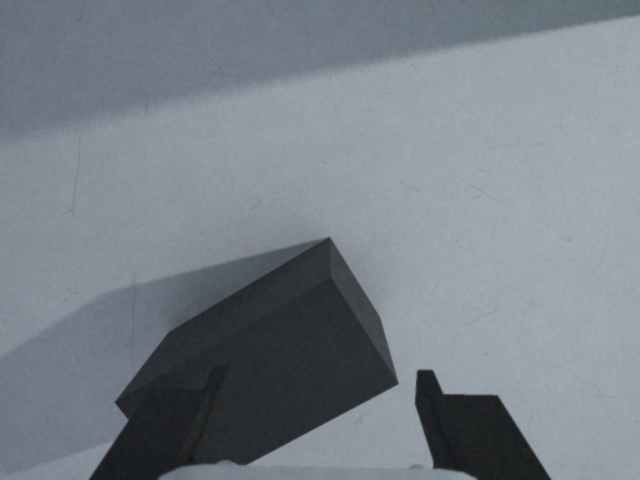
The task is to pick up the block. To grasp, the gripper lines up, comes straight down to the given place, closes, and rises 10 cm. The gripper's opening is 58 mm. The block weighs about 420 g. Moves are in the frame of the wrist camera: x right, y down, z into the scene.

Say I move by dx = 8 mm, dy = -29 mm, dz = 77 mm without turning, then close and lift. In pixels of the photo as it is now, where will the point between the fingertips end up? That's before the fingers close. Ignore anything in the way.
(338, 275)

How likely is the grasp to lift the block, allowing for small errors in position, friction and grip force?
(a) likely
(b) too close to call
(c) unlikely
c

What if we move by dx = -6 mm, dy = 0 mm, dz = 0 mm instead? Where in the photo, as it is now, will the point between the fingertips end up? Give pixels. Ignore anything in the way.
(302, 383)

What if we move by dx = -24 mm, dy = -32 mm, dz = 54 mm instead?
(267, 270)

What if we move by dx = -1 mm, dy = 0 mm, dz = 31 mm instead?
(319, 359)

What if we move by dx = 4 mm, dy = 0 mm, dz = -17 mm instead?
(338, 401)

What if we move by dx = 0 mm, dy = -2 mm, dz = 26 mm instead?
(322, 356)

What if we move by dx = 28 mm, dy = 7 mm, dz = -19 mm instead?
(426, 429)

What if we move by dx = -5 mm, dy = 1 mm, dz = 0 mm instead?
(308, 388)
